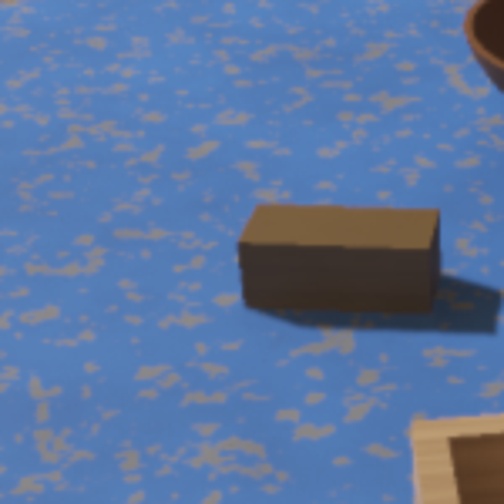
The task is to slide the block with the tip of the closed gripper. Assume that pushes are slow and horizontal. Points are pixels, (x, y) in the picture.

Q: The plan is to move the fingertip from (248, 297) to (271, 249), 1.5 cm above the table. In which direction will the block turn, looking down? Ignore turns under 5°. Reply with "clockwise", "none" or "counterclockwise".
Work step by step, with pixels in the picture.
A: In the picture, it goes mostly up.
The center of mass is at (342, 258). Projected to the push's height, it's at (341, 242).
The push's line passes left of the center of mass.
Pushing up, left of the center of mass, turns it clockwise.
Answer: clockwise
